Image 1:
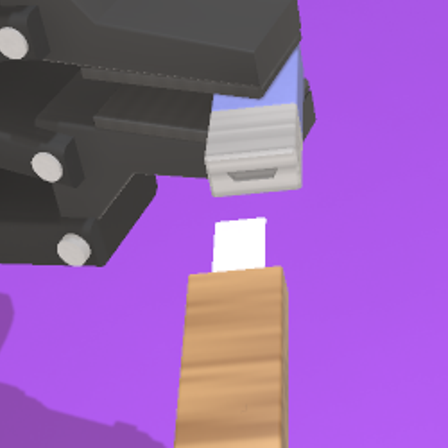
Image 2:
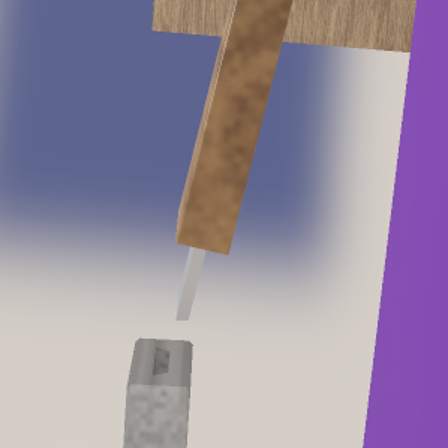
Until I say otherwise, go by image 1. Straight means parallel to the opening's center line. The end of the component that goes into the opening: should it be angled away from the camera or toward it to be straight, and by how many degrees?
Away from the camera, 9.9°
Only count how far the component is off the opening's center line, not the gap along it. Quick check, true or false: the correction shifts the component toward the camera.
True
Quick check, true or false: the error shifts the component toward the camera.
False
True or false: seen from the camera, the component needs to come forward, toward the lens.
True
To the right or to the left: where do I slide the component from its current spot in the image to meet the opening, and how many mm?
To the right, 0.9 mm
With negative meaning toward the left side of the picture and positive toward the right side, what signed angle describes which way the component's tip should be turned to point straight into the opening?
+2.0°
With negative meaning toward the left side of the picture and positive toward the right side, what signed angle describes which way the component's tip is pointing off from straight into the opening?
-2.0°
